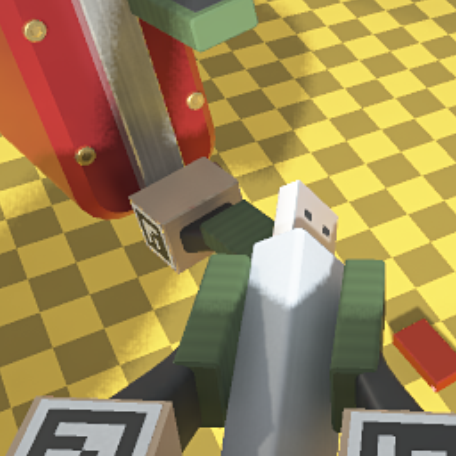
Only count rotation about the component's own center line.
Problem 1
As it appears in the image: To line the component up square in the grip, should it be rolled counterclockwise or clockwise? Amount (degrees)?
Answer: 32° clockwise

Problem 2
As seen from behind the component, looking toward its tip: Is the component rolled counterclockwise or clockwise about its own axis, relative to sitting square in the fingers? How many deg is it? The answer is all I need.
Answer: 32° counterclockwise

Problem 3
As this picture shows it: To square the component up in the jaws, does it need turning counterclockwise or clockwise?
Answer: Clockwise

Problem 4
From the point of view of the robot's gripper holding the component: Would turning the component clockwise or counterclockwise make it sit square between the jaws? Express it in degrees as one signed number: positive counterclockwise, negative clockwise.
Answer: -32
